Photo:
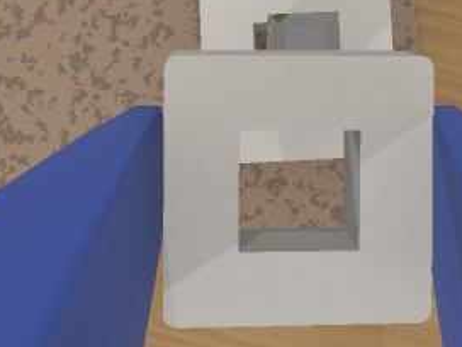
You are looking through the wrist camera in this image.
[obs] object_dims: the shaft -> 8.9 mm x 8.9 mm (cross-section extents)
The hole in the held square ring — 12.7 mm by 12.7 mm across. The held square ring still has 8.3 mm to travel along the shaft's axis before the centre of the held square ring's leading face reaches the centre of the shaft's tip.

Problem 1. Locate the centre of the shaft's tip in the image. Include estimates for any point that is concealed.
(305, 46)
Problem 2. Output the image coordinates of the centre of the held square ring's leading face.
(288, 173)
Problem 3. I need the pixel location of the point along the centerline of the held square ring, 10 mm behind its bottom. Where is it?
(297, 187)
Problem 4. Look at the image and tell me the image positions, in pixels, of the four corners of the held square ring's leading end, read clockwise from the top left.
(165, 49), (411, 50), (408, 293), (164, 297)
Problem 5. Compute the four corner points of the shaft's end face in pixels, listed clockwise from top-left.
(284, 27), (324, 26), (326, 65), (286, 67)
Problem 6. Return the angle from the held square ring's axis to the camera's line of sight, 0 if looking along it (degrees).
9.9°
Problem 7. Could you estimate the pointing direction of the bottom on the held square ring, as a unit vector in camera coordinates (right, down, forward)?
[-0.10, -0.03, 0.99]
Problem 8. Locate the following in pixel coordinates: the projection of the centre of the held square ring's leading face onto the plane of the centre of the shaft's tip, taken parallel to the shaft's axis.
(287, 171)
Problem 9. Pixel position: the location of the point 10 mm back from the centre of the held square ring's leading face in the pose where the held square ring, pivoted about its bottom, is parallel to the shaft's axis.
(291, 174)
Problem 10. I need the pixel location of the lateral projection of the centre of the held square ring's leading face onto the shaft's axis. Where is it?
(308, 40)
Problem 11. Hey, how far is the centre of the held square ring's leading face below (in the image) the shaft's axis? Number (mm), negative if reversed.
15.3
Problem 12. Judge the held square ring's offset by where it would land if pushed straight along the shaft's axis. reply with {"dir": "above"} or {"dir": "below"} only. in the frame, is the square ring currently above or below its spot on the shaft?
{"dir": "below"}
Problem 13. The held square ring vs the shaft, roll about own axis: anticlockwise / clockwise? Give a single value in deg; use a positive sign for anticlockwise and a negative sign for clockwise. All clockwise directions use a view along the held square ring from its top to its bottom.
-2.8
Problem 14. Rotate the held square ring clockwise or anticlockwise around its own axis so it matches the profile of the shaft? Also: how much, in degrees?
anticlockwise, 2.8°
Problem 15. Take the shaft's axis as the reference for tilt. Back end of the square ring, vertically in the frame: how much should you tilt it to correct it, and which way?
7.4°, up
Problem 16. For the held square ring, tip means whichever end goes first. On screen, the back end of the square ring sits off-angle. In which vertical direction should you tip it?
Up
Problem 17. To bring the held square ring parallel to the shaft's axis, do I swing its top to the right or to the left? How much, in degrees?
left, 3.8°
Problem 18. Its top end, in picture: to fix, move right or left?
left
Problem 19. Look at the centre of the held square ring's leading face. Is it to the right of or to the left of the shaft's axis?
left
